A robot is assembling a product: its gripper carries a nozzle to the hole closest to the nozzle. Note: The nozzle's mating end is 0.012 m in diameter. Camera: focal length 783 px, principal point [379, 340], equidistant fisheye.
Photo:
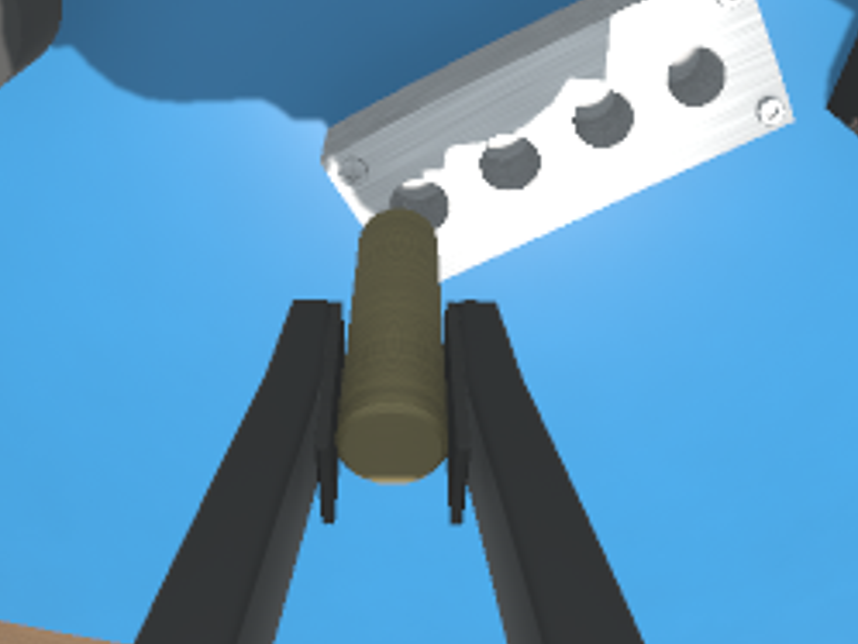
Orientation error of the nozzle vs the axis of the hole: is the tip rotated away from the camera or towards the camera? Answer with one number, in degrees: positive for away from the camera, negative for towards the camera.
1
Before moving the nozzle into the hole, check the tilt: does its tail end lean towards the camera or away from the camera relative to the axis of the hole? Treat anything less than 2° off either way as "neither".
neither
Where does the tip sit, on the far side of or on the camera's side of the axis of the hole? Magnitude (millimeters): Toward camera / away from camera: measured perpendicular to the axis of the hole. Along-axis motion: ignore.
camera's side, 1.1 mm
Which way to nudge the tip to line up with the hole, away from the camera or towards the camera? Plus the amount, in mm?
away, 1.1 mm
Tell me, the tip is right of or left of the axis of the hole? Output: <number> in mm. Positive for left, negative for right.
4.5
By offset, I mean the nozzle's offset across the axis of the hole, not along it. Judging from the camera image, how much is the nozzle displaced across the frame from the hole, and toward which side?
4.5 mm toward the left
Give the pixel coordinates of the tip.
[399, 203]
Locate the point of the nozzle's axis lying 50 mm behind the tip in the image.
[395, 330]
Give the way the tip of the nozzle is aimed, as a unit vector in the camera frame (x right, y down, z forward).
[0.04, -0.58, 0.81]
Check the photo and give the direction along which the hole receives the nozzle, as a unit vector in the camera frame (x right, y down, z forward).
[0.03, -0.60, 0.80]
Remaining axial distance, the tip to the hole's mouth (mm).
0.2 mm
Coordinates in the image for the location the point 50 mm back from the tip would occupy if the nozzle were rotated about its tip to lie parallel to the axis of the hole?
[397, 335]
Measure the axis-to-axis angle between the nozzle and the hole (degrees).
1°
